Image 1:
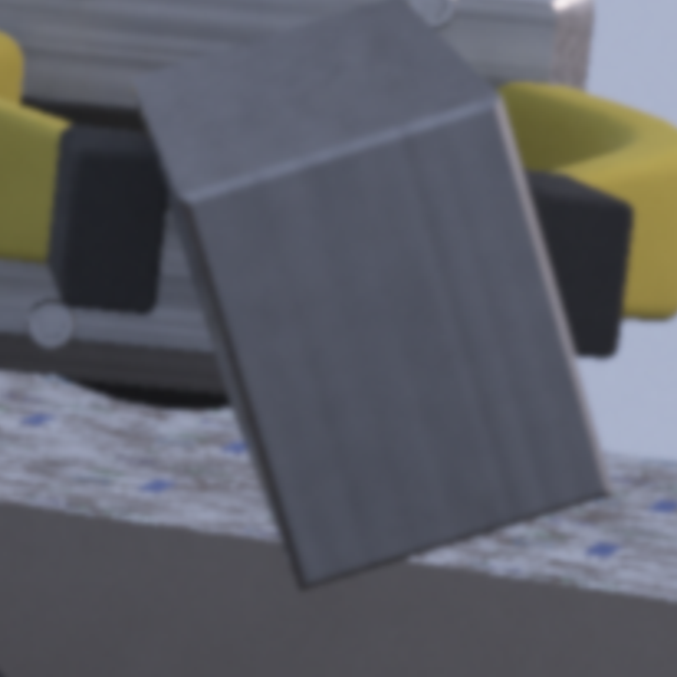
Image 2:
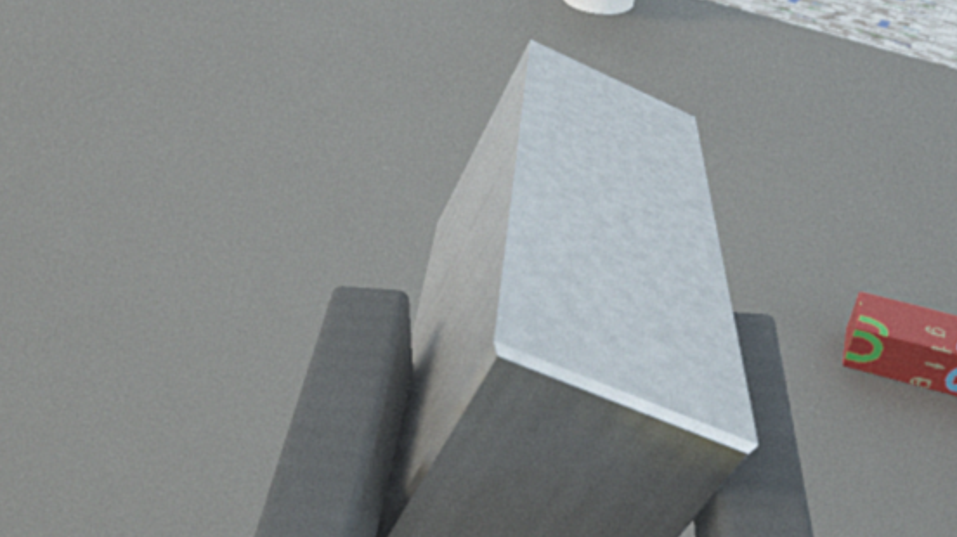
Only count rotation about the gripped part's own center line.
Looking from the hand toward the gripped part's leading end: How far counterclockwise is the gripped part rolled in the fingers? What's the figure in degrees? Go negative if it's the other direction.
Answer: -23
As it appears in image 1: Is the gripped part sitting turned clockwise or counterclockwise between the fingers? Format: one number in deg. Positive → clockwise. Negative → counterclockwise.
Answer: -23
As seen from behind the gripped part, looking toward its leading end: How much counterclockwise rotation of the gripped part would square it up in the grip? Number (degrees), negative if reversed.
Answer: 23
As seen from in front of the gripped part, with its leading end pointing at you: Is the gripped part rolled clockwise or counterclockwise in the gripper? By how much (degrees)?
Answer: counterclockwise, 23 deg
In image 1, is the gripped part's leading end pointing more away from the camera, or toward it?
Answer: toward
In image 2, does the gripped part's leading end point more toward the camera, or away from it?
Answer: away
